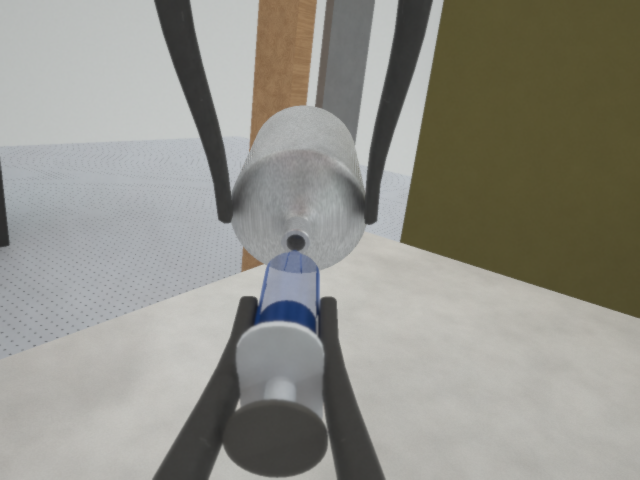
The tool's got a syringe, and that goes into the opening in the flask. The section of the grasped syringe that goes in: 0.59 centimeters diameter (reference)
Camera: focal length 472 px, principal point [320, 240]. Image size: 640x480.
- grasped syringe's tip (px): [294, 256]
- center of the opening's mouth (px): [295, 242]
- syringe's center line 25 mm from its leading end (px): [290, 297]
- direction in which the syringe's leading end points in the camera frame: [0.00, -0.46, 0.89]
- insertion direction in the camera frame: [0.00, -0.46, 0.89]
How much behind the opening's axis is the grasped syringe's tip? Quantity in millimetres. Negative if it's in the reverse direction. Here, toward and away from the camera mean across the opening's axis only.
0.0
